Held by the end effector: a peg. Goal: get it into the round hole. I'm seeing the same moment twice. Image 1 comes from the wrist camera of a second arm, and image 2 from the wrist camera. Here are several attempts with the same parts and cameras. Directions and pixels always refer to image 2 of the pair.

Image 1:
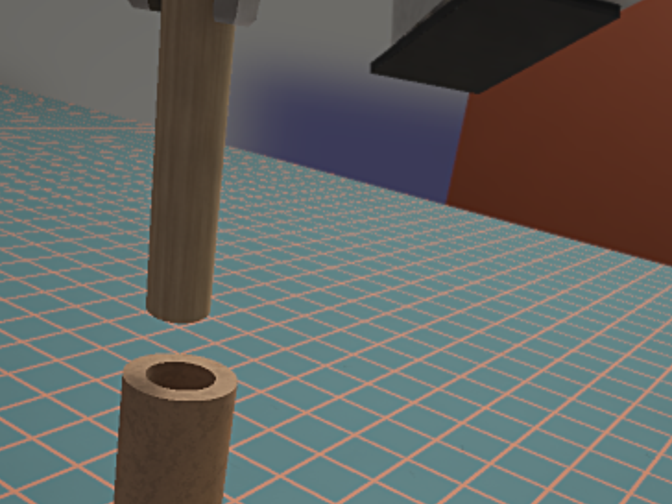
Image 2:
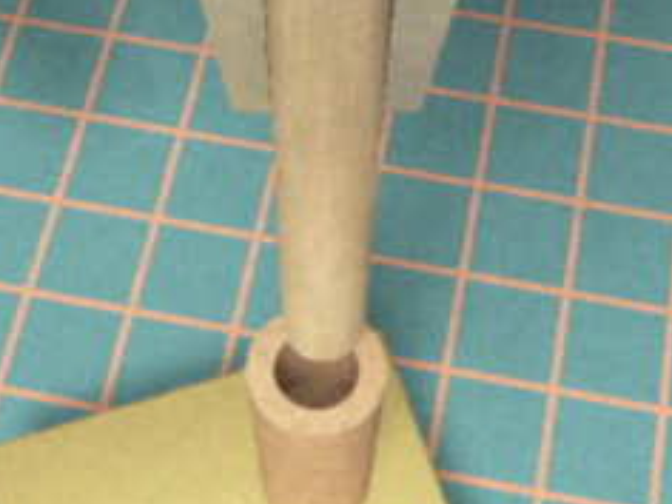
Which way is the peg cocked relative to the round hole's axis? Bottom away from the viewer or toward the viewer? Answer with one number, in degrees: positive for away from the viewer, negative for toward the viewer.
-3

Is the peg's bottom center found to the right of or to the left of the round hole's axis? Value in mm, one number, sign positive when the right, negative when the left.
1

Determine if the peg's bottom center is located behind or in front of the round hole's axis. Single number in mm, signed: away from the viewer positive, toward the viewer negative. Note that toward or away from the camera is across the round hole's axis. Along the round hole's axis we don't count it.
1
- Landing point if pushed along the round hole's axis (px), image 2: (323, 360)
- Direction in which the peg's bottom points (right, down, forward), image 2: [0.00, 0.41, 0.91]

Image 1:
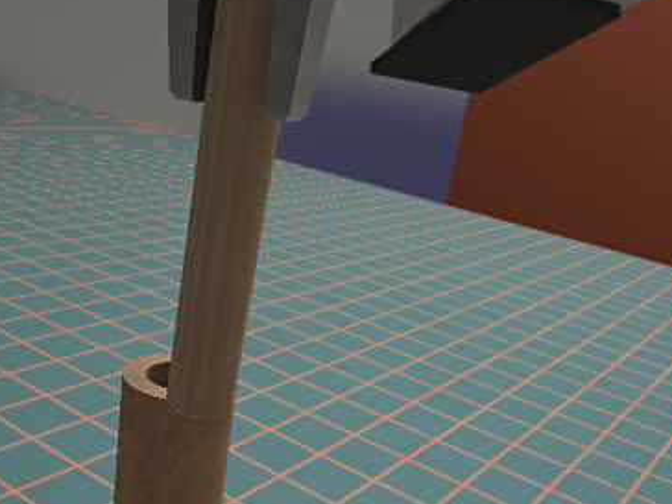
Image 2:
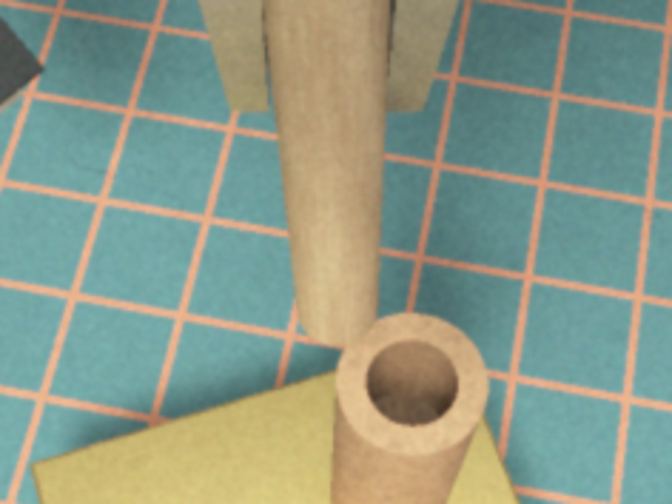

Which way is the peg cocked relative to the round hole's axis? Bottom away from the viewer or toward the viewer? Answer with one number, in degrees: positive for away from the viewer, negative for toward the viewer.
0

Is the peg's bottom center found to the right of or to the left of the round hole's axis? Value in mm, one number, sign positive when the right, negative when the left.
-10

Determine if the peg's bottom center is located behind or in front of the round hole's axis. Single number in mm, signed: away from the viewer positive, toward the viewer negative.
8
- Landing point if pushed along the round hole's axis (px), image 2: (337, 314)
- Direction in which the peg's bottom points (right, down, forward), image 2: [0.03, 0.36, 0.93]

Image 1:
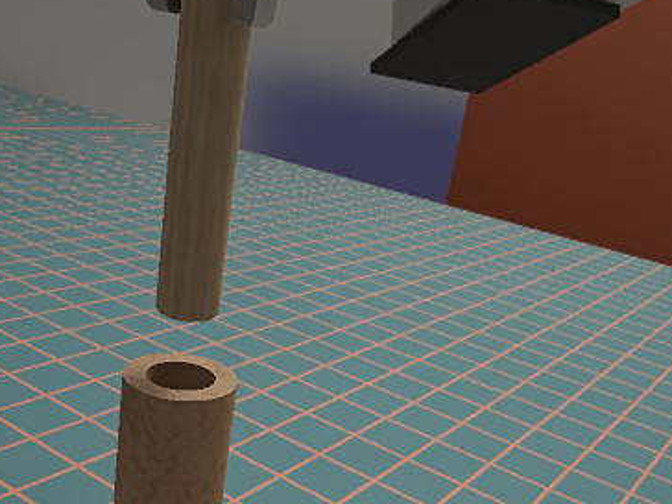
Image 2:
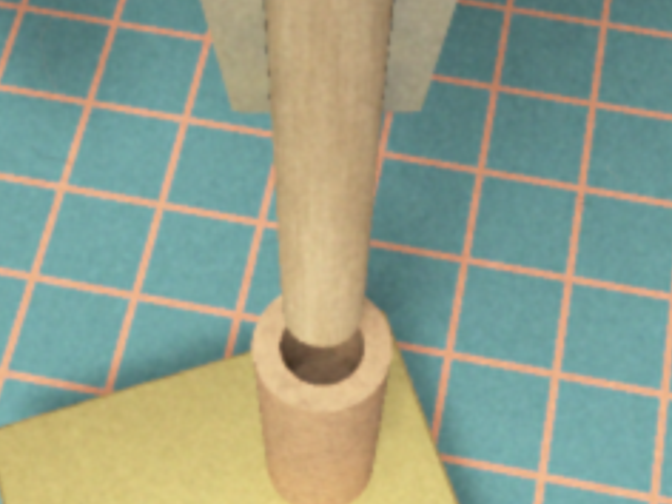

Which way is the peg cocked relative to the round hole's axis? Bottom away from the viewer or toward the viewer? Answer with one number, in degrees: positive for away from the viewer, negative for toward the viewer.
0

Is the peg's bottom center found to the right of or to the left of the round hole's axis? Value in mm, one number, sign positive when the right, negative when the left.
0

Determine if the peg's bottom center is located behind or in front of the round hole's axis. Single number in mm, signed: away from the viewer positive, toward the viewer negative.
0
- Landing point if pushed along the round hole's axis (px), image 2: (322, 346)
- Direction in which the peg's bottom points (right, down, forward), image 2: [0.00, 0.36, 0.93]

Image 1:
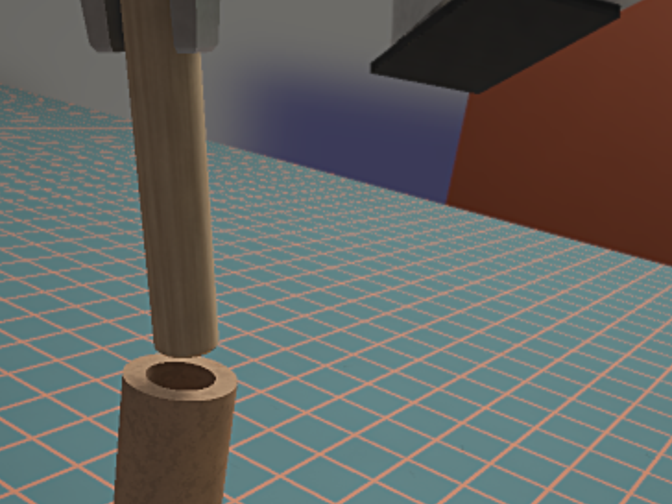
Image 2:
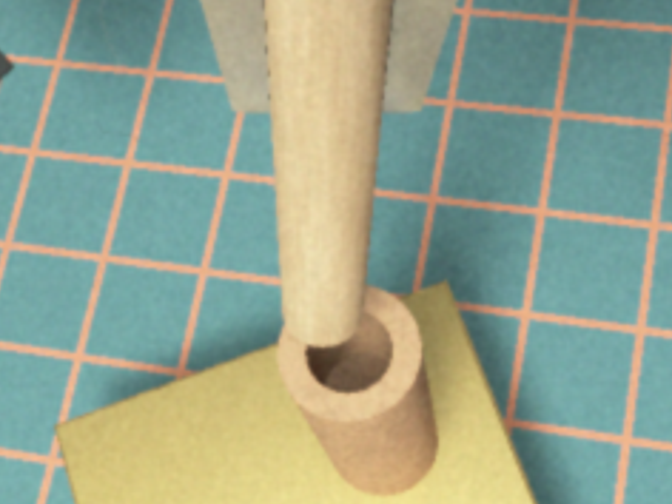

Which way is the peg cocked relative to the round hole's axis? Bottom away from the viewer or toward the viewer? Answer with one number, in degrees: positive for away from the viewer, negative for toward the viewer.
-2

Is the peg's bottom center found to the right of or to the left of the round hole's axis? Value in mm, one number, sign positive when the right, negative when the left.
-1

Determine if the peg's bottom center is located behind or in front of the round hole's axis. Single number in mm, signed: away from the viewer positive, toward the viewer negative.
4
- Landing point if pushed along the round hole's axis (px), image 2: (329, 328)
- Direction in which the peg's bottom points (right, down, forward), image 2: [0.00, 0.36, 0.93]
